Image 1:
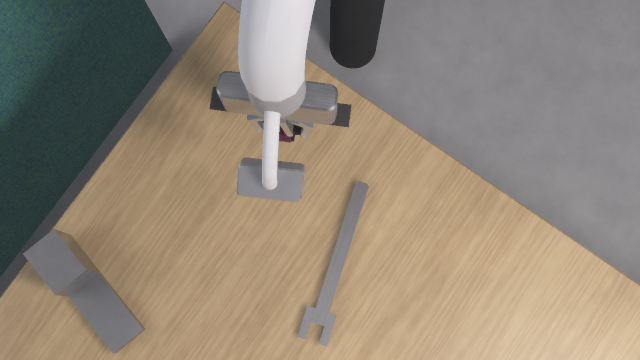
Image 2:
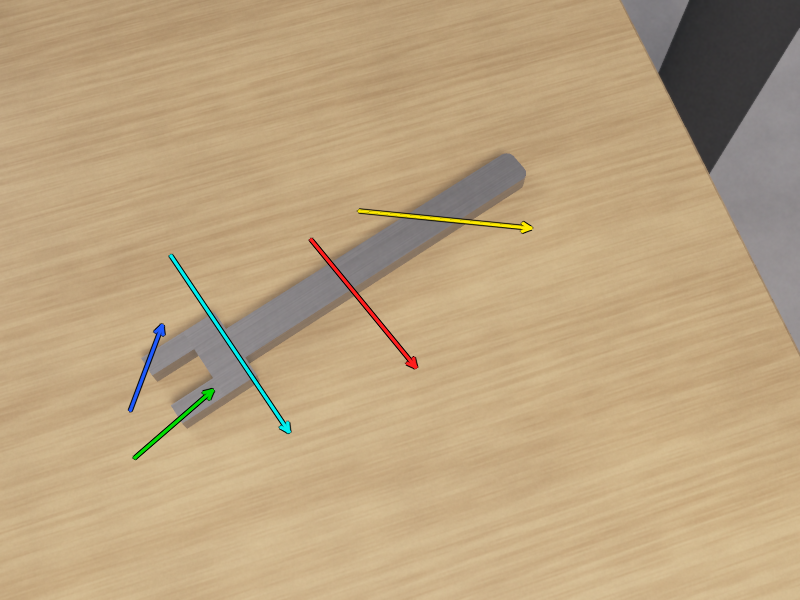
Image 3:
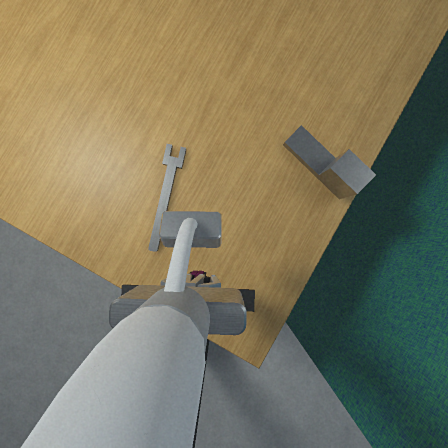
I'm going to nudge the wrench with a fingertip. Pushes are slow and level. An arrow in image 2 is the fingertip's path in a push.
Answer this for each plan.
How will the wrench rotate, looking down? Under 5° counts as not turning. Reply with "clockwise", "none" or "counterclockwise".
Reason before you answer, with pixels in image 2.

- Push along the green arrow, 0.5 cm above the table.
Center of mass: (333, 285)
Path: (134, 457) to (212, 390)
The line of the push goes through the center of mass.
That leaves almost no lever to turn it.
Answer: none
